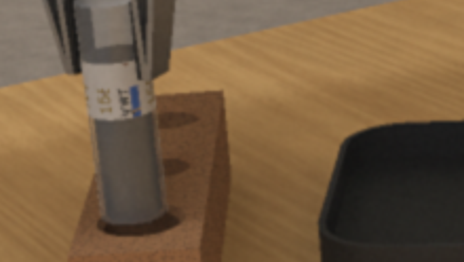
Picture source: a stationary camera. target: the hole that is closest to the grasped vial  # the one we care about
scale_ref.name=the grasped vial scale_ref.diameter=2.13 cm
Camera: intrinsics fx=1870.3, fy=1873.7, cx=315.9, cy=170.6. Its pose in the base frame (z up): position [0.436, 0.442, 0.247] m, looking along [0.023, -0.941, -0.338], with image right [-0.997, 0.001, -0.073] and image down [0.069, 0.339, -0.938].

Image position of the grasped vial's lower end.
(134, 214)
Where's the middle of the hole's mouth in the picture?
(141, 220)
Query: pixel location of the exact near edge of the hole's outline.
(142, 233)
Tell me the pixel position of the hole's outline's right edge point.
(179, 215)
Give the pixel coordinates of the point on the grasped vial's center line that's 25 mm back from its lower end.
(125, 140)
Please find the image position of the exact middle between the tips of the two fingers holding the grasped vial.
(117, 72)
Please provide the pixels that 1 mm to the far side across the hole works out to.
1.1
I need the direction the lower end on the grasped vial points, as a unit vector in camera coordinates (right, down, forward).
[0.08, 0.94, 0.34]
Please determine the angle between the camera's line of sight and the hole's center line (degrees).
69
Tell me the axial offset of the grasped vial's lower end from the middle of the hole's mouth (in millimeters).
1.6
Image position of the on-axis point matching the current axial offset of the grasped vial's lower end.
(140, 215)
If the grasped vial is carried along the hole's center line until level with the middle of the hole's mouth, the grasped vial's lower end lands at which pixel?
(135, 219)
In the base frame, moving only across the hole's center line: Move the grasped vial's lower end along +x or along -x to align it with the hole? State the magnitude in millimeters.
2.0 mm -x
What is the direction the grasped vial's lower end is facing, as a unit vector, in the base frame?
[-0.01, 0.00, -1.00]
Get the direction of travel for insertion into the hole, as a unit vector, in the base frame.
[0.00, 0.00, -1.00]
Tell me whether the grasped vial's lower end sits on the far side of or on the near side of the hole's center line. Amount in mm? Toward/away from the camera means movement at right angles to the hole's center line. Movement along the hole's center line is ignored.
1.1 mm to the far side
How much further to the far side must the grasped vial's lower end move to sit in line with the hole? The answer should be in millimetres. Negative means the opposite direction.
-1.1
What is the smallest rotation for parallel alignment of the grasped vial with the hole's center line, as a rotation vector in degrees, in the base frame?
[0, 0, 0]
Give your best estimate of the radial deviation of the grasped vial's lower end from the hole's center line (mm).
2.2
